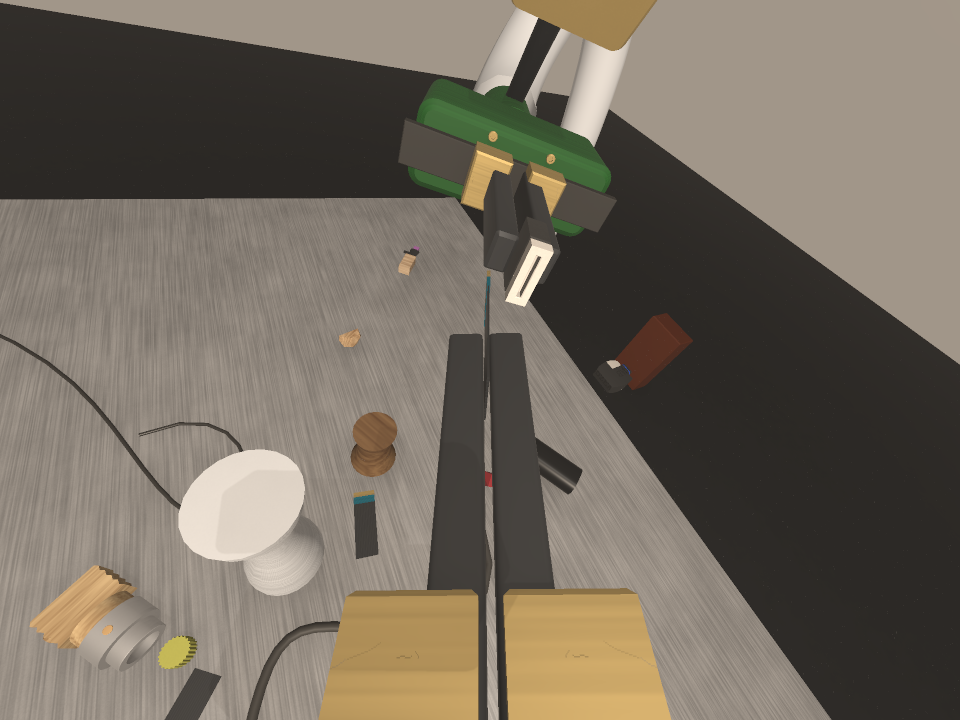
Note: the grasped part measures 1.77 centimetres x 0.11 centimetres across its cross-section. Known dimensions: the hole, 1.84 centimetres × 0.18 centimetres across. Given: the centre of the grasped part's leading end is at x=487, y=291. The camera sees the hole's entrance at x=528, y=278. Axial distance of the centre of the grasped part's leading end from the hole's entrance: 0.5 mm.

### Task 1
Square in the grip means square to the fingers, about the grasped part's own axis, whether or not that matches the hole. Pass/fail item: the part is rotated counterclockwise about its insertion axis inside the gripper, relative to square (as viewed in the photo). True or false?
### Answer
False
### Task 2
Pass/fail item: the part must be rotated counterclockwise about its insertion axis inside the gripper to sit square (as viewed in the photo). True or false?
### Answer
True
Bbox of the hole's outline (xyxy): [516, 256, 541, 298]
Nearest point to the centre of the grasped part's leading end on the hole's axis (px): x=528, y=278
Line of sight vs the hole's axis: 33.9 deg
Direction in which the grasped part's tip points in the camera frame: [0.02, -0.69, 0.72]
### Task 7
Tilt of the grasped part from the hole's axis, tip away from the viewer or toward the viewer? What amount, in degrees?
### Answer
Away, 2.5 deg
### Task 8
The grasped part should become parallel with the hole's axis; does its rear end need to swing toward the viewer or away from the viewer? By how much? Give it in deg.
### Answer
Away, 2.5 deg
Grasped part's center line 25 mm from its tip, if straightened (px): x=487, y=336
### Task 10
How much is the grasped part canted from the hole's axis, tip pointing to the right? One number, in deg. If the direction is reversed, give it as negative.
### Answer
+0.3
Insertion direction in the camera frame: [0.01, -0.72, 0.69]
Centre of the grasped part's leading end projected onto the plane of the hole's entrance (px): x=487, y=290
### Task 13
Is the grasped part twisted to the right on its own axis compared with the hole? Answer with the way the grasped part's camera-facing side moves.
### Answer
No
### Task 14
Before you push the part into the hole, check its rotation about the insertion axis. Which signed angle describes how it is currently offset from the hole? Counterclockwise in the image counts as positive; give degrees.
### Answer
+16.1°
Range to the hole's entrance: 13.7 cm
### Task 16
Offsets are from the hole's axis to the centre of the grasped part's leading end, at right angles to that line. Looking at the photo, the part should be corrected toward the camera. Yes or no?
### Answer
Yes
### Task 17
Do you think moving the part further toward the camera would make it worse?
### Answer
No
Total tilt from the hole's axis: 2.5 deg
